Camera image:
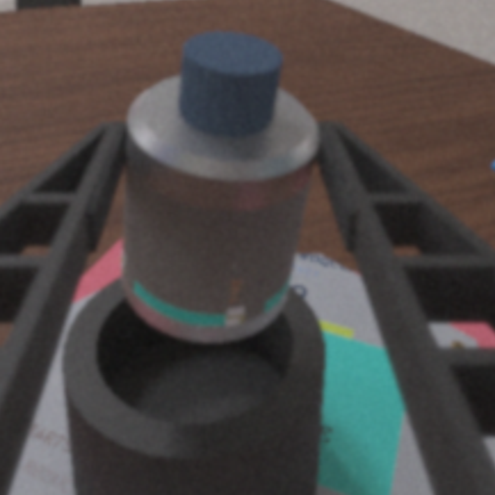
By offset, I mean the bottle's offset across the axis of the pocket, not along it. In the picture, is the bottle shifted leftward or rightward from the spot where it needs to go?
It's shifted rightward.
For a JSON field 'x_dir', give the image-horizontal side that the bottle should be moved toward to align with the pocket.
left
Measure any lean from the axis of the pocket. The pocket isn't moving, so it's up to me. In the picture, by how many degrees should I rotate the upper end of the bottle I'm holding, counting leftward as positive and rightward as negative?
6°
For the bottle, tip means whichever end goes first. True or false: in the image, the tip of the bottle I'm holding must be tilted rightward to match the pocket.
True
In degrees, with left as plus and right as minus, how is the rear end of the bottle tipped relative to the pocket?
-6°
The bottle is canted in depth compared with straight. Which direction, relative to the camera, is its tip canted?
Away from the camera
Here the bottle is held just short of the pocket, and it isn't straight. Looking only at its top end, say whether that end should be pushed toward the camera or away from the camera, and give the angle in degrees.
Away from the camera, 8°
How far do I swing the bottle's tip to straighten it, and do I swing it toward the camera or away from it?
8°, toward the camera
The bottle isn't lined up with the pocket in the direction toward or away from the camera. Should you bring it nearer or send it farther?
Farther
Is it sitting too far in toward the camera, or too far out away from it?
Too far in toward the camera
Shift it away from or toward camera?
Away
